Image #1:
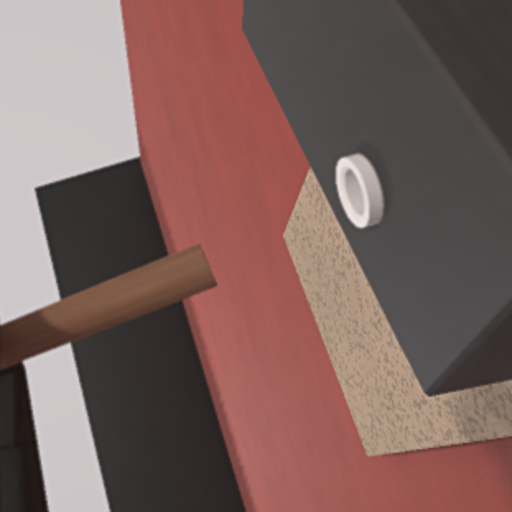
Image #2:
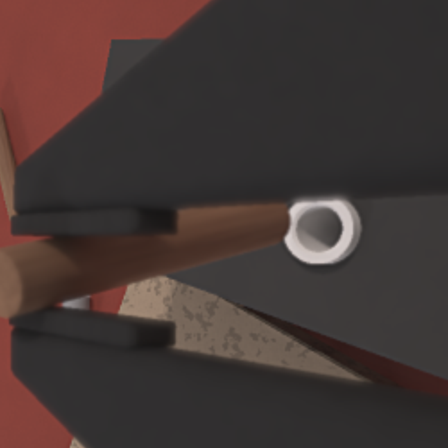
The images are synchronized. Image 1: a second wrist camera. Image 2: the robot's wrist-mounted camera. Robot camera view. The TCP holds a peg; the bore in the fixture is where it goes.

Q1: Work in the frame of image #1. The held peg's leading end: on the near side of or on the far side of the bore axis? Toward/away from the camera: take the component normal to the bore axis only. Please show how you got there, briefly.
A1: Image #1: tip at (208, 264), bore at (351, 192)
Image #2: tip at (265, 219), bore at (316, 229)
Let g be the gap along the axis, d the offset away from image #1's camera, and s the offset downward in image #1
s ≈ 5.2 mm
In image #1 it looks 21.9 mm out along the axis: 0.95 g + 0.32 d - 0.01 s = 21.9
In image #2 it looks -1.0 mm across the axis (down is positive): 0.78 d + 0.62 s = -1.0
Solving: g = 24.9 mm, d = -5.4 mm
Final answer: near side

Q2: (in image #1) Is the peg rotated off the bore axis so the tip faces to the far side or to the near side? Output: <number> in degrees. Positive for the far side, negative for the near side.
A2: -7

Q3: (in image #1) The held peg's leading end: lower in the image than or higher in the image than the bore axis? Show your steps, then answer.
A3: Tip at (208, 264), bore at (351, 192)
Gap along the axis ≈ 25.0 mm
Pushed straight in, it lands at (374, 221)
Its miss has a component of 33.3 px toward the bottom of the picture
Scale that way ≈ 6.39 px/mm
Offset = 33.3 / 6.39 = 5.2 mm
Final answer: lower

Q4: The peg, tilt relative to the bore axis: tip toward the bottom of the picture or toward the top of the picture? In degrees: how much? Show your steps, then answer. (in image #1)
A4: Tip at (208, 264)
30 mm back along its center line: (41, 331)
If it were straight, that would be at (29, 311)
The difference has a component of 23.2 px toward the bottom of the picture
At about 5.85 px/mm, that's 23.2 / 5.85 = 4.0 mm
Its back end leans asin(4.0 / 30) = 8° that way, so its tip points toward the top of the picture
Final answer: up, 8°
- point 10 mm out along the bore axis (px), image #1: (287, 210)
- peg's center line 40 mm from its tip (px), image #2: (47, 272)
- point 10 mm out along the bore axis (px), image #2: (280, 227)
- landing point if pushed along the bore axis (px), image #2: (364, 225)
